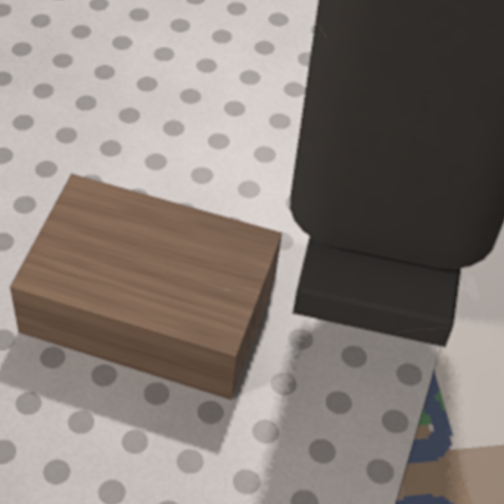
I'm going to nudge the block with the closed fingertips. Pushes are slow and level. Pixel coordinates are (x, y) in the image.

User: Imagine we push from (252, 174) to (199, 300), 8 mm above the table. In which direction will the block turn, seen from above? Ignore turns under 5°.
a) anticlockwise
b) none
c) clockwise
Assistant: c
